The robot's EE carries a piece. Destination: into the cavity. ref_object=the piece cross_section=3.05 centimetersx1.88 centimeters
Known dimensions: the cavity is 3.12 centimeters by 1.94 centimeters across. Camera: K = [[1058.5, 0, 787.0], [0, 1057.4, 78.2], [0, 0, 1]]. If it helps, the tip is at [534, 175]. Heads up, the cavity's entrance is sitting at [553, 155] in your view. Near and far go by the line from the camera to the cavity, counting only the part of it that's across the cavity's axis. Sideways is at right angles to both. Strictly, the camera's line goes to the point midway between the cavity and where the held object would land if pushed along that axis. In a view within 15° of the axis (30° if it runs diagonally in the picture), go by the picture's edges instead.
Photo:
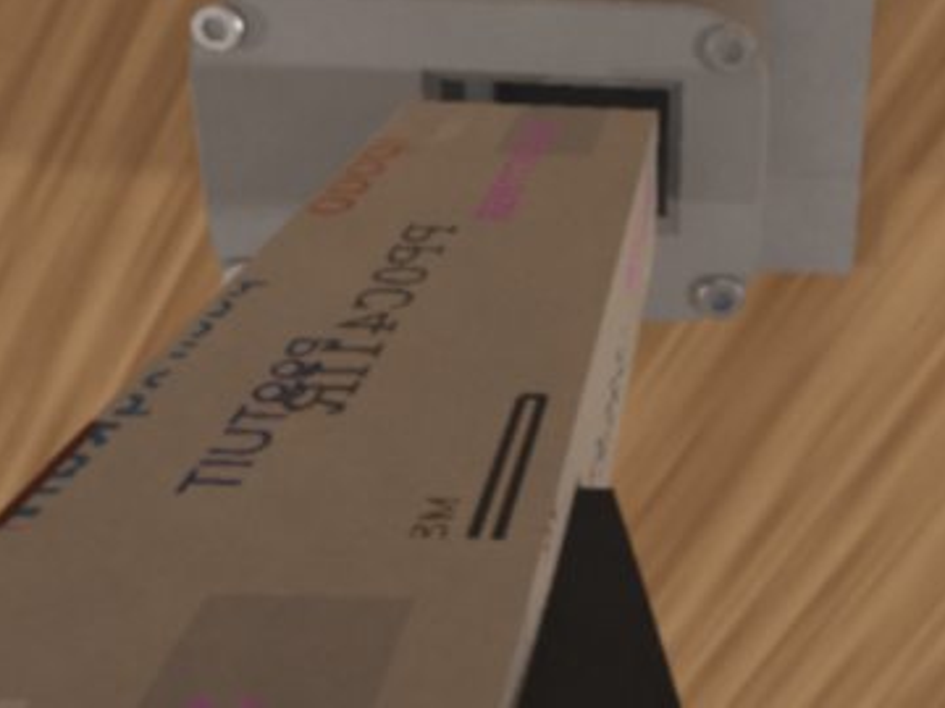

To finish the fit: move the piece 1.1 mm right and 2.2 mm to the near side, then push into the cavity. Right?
Not yet. That move goes the wrong way. Move the piece 1.1 mm right and 2.2 mm to the far side. Then push it straight in.

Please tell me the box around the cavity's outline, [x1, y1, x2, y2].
[436, 83, 668, 223]

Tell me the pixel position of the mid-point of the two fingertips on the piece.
[354, 524]

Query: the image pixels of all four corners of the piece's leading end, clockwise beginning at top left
[407, 99], [657, 110], [654, 247], [414, 239]

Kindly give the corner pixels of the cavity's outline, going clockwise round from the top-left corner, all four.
[436, 83], [668, 93], [665, 223], [442, 215]

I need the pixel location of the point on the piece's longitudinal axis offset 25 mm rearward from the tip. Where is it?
[486, 268]

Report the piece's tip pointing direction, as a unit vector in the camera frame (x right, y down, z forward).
[-0.03, -0.30, 0.95]

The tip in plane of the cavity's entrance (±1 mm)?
No

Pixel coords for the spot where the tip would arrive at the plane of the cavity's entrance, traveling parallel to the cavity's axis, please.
[553, 138]
